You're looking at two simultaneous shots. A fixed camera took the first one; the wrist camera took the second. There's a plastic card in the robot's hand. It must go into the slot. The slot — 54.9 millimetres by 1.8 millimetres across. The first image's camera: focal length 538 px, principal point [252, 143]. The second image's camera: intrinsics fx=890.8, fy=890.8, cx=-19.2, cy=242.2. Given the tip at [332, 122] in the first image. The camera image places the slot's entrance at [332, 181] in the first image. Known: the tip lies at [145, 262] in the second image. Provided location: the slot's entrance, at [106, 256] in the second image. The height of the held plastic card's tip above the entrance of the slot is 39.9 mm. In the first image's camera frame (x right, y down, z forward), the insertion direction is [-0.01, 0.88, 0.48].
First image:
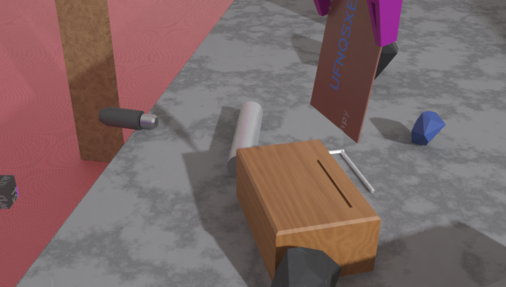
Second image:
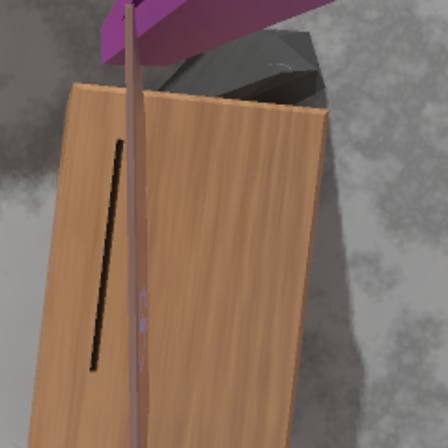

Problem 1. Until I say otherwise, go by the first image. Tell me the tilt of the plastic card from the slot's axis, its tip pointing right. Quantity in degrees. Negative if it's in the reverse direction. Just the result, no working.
-7

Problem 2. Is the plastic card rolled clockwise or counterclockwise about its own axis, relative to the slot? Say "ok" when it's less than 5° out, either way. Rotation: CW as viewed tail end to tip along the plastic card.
counterclockwise

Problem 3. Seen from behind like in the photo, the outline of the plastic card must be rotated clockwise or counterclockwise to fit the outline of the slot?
clockwise

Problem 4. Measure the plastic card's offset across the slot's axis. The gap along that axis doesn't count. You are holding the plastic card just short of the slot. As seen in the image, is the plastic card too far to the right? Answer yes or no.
No

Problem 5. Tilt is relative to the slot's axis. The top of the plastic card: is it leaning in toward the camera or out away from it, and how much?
Out away from the camera, 5 degrees

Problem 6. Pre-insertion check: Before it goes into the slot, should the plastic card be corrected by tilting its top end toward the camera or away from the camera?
Its top end should be tilted 5° toward the camera.

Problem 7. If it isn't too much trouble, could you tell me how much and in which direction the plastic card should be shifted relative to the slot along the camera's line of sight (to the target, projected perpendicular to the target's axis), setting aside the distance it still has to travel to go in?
1.4 mm away from the camera
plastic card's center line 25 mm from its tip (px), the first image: [341, 80]
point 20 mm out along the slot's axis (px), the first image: [335, 152]
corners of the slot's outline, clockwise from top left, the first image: [316, 160], [318, 159], [352, 206], [349, 207]
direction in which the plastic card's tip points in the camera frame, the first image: [-0.14, 0.90, 0.42]
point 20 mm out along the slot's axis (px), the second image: [115, 257]
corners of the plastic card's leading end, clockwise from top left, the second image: [141, 126], [145, 126], [149, 398], [144, 398]
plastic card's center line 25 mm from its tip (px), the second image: [143, 267]
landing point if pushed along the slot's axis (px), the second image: [122, 258]
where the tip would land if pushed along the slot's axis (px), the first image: [327, 182]

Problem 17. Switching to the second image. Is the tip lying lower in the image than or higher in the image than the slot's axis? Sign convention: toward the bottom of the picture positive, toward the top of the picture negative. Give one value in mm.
0.6
